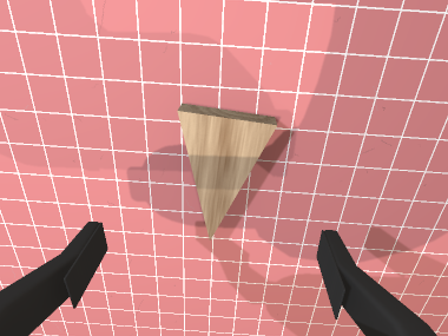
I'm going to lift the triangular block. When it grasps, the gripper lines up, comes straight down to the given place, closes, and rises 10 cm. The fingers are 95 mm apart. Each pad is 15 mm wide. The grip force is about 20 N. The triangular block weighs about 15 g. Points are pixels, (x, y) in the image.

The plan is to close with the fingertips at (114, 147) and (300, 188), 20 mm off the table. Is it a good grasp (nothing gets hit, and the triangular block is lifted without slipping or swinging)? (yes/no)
no
